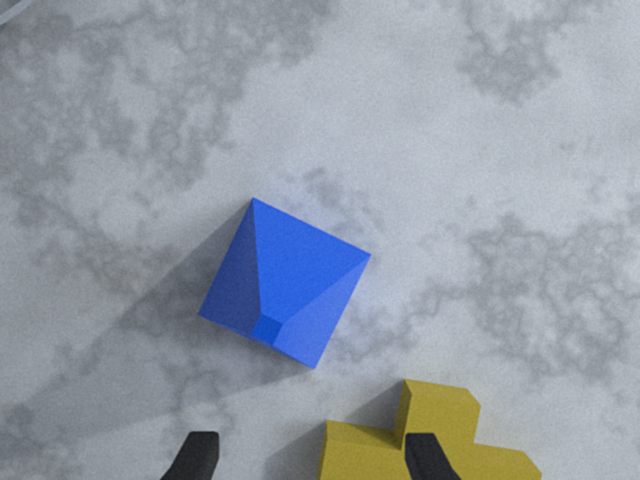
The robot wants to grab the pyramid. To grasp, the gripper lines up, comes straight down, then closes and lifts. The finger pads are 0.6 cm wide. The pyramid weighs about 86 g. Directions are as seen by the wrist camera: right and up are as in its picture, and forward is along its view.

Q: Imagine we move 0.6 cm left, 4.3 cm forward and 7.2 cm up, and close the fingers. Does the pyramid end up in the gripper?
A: No
